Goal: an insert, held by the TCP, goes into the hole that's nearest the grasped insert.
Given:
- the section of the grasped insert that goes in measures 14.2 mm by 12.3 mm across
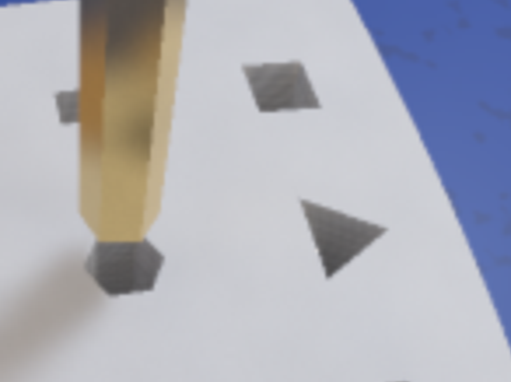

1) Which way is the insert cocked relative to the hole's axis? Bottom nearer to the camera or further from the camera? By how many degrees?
0°
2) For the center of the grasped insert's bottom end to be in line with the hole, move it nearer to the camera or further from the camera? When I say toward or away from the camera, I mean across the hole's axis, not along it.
nearer
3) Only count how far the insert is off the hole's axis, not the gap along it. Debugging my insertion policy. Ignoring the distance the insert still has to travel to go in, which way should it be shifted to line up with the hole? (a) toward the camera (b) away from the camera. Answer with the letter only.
a
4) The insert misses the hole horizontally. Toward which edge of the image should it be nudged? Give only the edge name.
right
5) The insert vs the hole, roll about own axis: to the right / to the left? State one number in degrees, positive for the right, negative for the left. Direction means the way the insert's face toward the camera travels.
-9
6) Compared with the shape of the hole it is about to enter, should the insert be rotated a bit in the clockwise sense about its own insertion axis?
No
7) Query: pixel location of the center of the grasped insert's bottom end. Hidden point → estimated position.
[119, 216]
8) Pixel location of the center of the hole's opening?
[124, 262]
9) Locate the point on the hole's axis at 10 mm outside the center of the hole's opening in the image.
[126, 232]
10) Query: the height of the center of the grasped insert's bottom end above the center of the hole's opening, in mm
11.2
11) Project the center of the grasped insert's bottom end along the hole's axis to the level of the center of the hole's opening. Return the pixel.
[116, 250]
